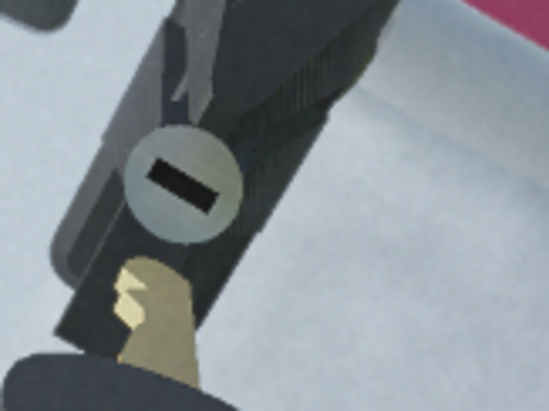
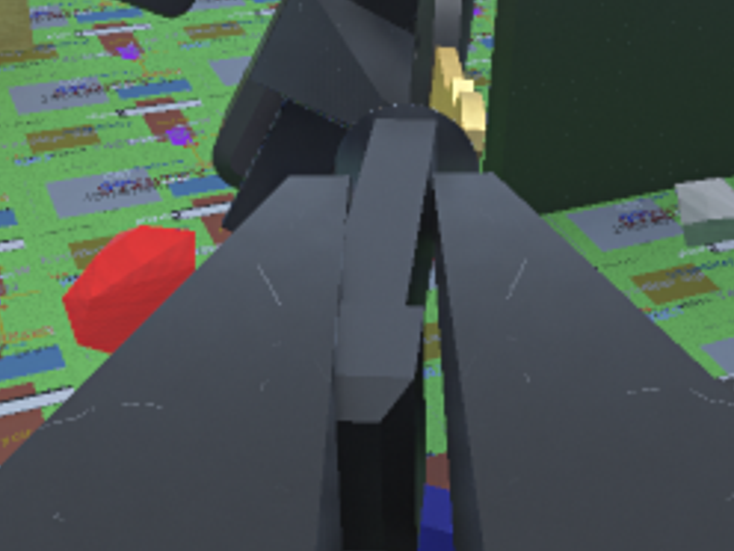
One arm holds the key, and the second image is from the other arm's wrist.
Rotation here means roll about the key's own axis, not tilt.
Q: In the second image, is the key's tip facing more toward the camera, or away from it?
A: Toward
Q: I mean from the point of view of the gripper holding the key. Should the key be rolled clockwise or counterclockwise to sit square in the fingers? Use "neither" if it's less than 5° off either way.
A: Counterclockwise
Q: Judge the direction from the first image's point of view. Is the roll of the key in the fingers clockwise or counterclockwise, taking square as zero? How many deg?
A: Clockwise, 23°
